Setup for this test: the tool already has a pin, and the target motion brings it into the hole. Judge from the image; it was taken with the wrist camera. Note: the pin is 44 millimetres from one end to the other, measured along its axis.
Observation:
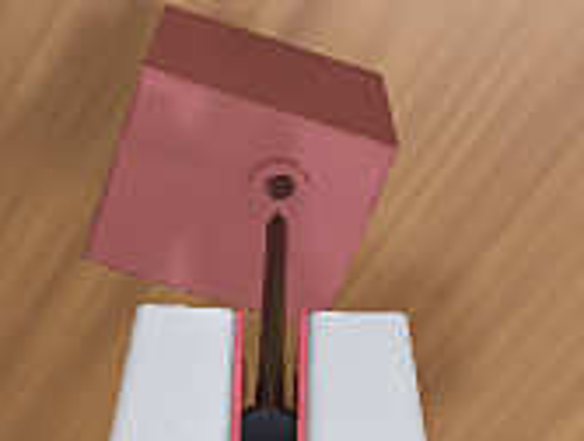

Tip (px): (278, 212)
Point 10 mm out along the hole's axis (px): (278, 227)
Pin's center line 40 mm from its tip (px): (269, 408)
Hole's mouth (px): (279, 188)
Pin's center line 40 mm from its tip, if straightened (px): (272, 431)
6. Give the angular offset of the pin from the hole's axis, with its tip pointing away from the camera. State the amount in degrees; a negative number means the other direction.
3
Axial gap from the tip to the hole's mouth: 8.0 mm
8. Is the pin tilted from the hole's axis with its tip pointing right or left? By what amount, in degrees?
0 degrees
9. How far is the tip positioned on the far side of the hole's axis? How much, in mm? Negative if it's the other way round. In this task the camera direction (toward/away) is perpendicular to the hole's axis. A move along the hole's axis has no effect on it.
-0.9
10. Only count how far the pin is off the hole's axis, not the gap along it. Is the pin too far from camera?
No
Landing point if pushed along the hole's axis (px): (278, 182)
